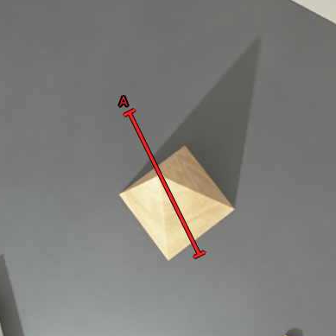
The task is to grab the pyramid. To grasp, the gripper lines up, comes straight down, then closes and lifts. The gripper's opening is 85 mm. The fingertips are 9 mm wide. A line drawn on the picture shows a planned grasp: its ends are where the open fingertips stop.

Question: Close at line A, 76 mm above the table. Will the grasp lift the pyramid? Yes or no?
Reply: Yes
